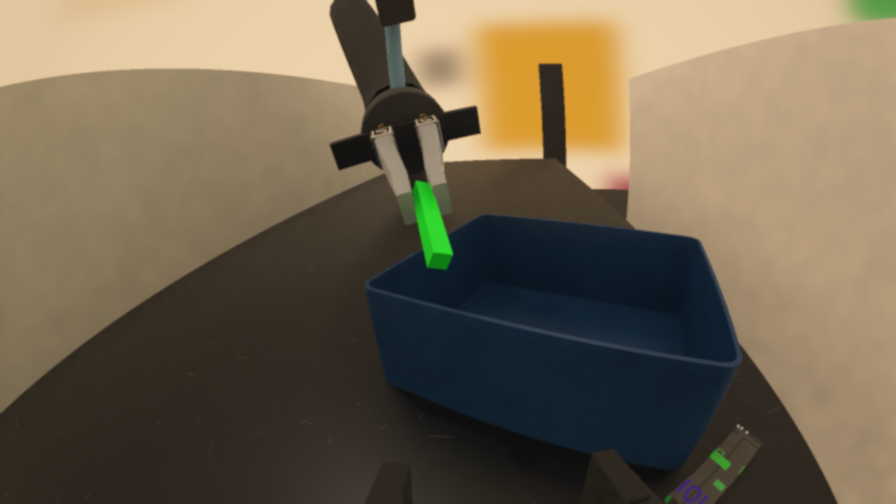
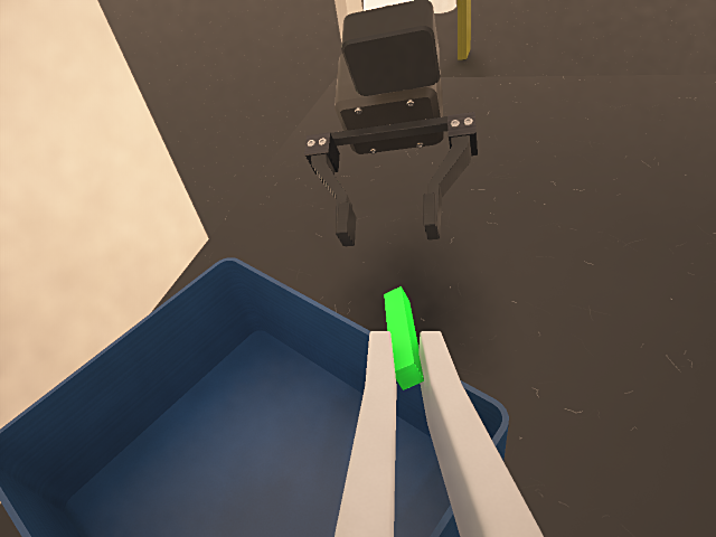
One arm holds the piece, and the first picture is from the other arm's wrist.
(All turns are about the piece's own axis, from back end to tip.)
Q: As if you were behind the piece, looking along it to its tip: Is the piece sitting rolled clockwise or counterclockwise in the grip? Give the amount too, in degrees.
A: Counterclockwise, 29 degrees

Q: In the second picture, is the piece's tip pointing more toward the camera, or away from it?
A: Away

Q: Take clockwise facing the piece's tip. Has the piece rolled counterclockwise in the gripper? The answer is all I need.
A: No
